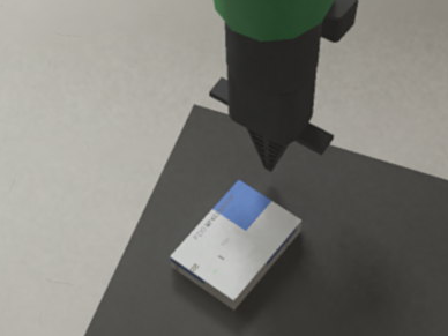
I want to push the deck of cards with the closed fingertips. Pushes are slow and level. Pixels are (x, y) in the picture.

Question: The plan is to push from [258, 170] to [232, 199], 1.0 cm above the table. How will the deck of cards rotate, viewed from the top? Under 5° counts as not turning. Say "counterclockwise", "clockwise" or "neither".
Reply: counterclockwise
